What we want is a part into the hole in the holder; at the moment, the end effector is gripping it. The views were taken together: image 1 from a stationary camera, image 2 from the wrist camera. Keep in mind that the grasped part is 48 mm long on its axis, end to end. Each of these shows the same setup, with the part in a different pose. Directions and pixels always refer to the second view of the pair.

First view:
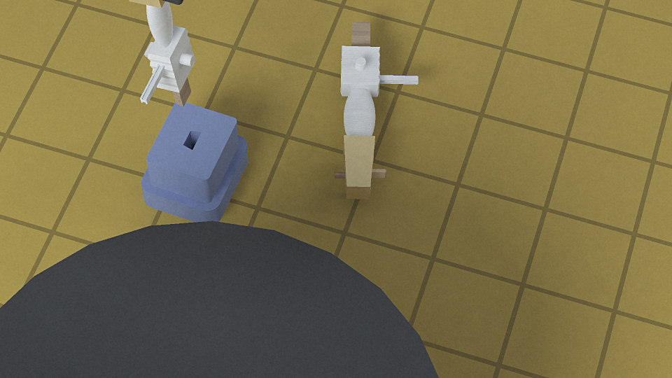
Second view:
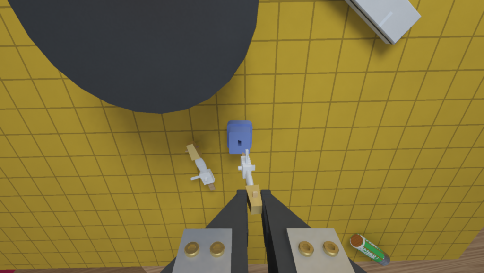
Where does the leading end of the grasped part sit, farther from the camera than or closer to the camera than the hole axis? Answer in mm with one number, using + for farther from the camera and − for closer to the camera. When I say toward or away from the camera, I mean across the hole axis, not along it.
+3
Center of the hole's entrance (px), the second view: [239, 143]

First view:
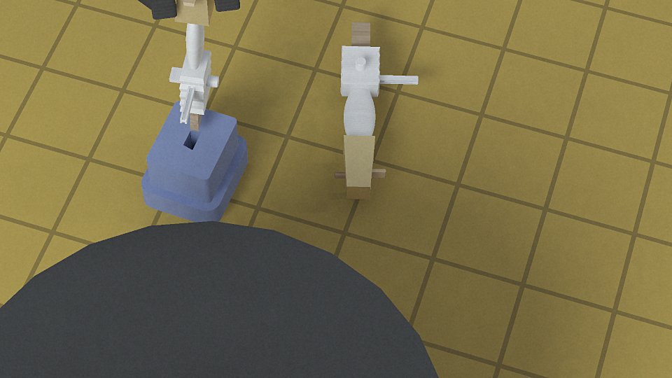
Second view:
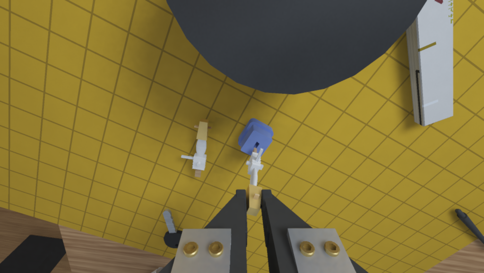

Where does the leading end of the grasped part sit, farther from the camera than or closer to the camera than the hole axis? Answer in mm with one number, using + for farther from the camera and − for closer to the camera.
+2
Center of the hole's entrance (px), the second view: [256, 145]

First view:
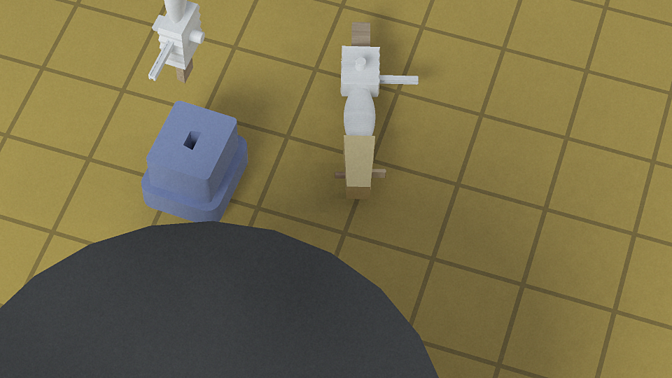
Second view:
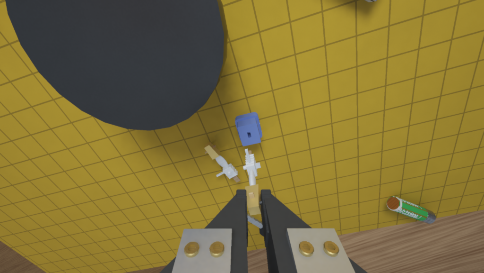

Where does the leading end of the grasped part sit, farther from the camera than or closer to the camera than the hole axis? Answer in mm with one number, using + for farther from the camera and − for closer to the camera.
0
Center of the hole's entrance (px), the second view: [249, 135]

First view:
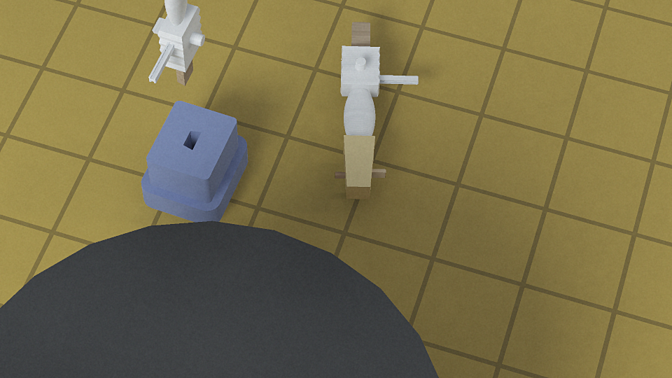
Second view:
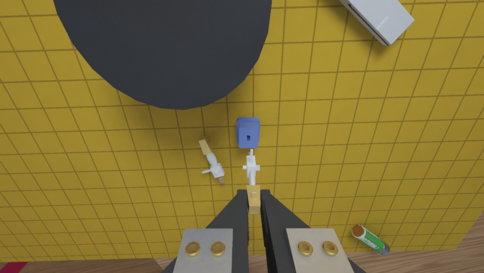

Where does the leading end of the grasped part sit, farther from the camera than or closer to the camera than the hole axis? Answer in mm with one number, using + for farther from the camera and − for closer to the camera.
0
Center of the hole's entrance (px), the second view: [248, 138]
